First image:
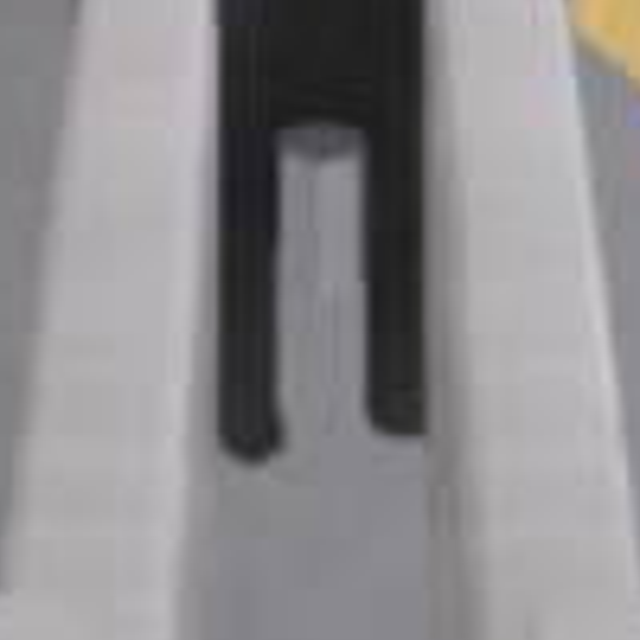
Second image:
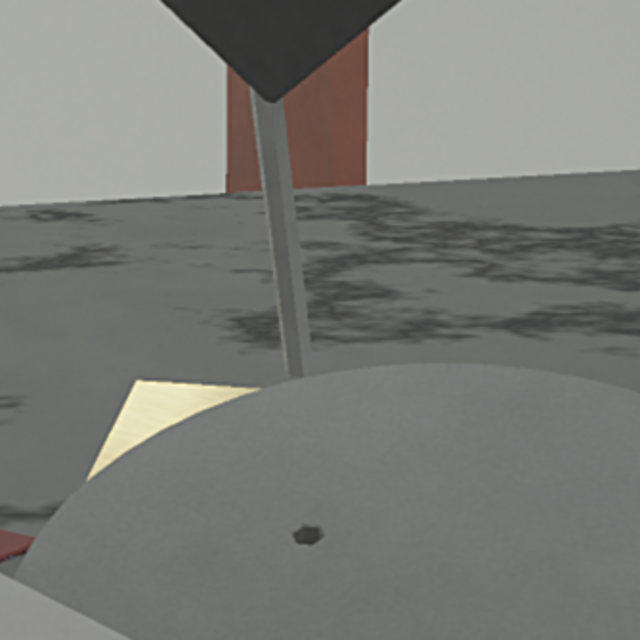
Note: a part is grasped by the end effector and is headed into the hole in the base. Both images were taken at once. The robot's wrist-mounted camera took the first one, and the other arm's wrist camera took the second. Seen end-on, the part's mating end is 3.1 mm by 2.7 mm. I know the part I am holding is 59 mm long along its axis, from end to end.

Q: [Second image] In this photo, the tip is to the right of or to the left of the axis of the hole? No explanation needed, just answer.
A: right
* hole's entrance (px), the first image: (251, 430)
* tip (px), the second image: (299, 370)
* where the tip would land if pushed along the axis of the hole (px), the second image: (316, 514)
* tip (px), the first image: (321, 271)
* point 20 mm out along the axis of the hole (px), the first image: (245, 268)
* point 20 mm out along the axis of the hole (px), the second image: (289, 391)
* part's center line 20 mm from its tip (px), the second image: (280, 211)
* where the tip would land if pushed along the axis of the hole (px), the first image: (321, 436)

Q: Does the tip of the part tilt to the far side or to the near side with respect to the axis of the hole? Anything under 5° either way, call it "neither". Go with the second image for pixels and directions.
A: neither
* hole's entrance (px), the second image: (307, 534)

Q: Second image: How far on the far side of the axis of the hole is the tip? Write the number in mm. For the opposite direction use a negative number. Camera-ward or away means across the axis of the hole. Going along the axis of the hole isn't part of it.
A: 3.2

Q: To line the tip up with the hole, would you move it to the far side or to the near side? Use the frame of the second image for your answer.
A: near side
